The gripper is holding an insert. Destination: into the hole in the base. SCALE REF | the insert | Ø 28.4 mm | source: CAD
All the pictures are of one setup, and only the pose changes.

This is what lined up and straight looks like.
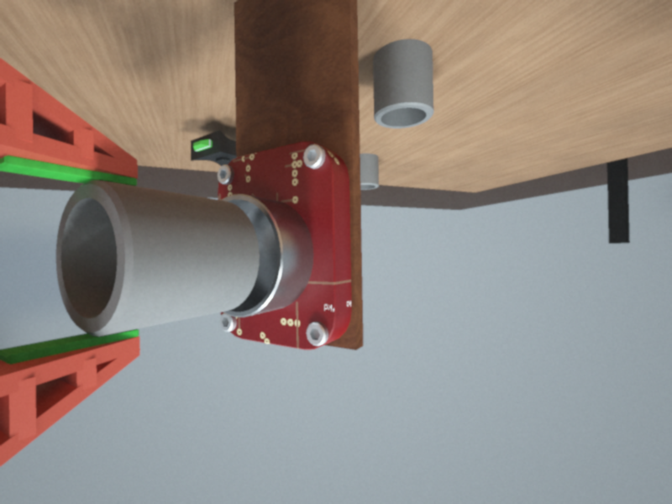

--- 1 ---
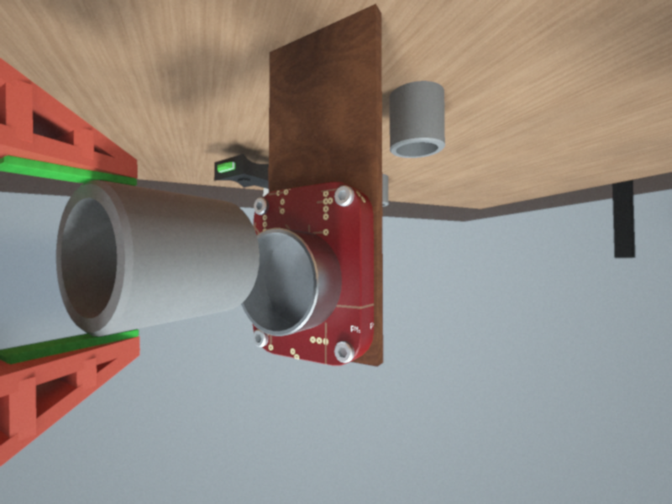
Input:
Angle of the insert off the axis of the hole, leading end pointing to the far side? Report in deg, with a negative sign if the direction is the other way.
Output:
1

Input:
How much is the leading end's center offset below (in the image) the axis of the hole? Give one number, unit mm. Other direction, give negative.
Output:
-7.6

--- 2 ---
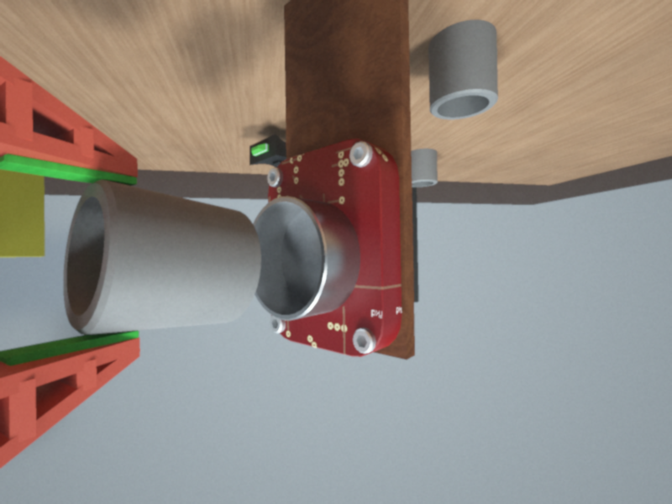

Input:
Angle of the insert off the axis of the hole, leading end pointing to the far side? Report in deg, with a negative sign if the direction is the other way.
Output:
3

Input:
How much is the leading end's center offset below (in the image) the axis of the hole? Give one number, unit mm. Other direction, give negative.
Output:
1.3

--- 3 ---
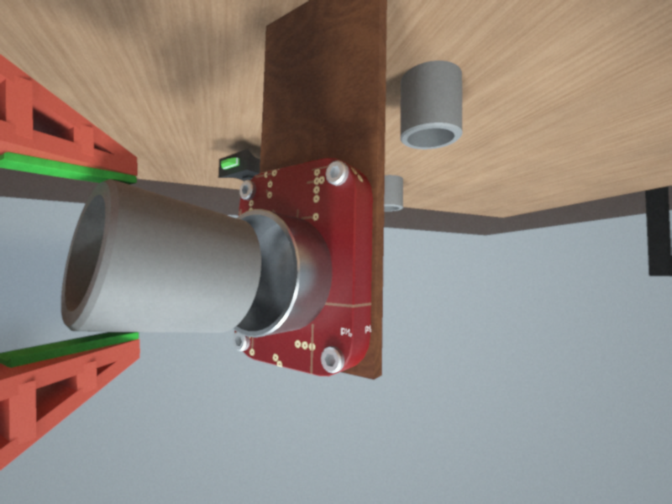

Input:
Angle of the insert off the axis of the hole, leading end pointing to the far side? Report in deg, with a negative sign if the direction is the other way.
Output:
-6

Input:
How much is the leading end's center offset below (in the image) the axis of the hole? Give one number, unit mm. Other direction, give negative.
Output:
0.6

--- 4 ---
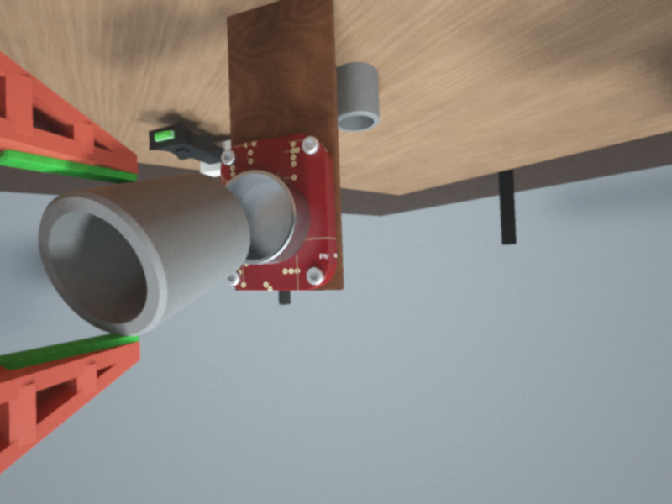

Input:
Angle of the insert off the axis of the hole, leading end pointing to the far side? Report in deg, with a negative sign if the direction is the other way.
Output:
4

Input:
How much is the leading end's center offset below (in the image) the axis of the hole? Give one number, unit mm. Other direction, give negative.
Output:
5.7

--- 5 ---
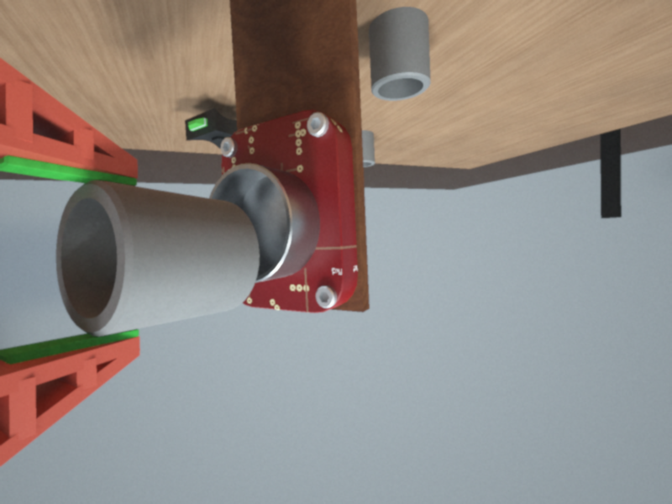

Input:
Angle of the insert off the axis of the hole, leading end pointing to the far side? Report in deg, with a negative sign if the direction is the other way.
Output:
-1

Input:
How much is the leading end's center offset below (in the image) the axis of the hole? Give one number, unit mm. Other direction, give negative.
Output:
8.3

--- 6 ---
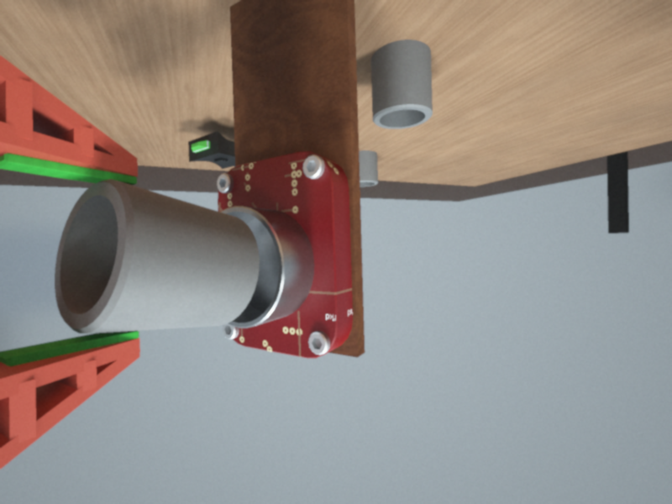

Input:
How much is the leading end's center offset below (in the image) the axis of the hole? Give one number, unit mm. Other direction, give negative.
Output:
0.1

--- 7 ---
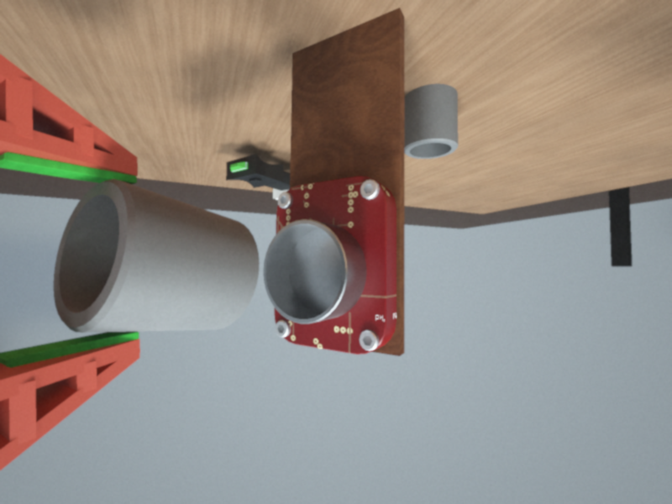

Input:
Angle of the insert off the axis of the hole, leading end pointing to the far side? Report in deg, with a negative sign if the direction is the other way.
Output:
0

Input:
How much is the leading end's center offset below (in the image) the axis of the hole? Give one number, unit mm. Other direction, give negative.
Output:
0.4
